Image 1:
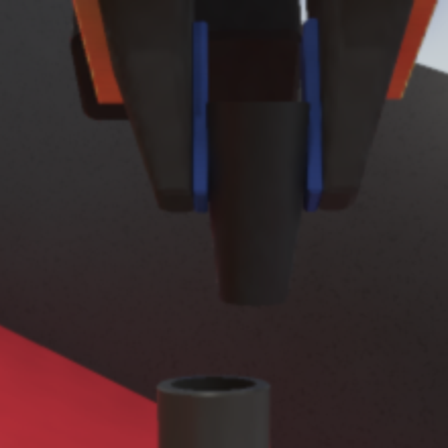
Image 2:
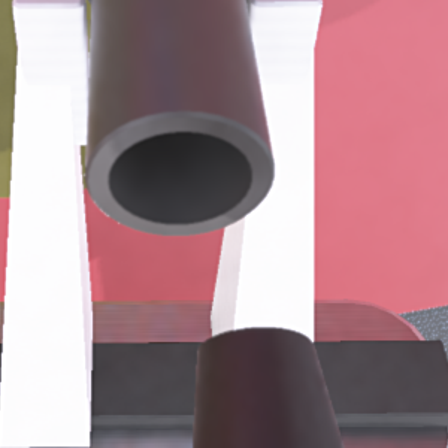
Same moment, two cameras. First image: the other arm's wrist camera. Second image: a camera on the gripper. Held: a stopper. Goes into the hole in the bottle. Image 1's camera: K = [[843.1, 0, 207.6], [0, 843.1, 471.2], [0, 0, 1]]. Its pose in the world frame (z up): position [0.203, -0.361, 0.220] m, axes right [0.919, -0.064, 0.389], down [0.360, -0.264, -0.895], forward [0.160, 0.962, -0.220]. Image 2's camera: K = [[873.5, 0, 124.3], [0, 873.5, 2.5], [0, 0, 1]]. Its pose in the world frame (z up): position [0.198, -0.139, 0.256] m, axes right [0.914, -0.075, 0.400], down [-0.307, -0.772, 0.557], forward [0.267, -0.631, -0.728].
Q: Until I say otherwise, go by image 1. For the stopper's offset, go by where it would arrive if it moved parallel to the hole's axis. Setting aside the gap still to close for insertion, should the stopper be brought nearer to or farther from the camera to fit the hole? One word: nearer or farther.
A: farther
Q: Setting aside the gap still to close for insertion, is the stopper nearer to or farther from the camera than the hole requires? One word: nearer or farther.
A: nearer
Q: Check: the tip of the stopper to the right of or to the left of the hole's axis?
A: right
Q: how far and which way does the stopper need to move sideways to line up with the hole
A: 6.9 mm left
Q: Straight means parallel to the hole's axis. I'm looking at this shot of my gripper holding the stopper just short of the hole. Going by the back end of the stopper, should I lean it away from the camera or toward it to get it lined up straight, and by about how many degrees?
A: Away from the camera, 7°
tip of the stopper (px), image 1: [253, 299]
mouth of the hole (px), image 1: [213, 383]
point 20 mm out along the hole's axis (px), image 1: [212, 268]
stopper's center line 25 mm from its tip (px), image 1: [257, 136]
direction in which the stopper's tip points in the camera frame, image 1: [0.00, 0.92, 0.39]
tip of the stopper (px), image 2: [255, 350]
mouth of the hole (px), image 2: [180, 180]
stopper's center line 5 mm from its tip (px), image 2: [261, 403]
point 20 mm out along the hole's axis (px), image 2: [192, 359]
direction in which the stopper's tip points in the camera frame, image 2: [-0.01, -0.73, 0.69]
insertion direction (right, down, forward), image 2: [-0.01, -0.63, 0.77]
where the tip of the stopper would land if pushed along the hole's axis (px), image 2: [238, 221]
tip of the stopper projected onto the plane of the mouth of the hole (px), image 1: [252, 390]
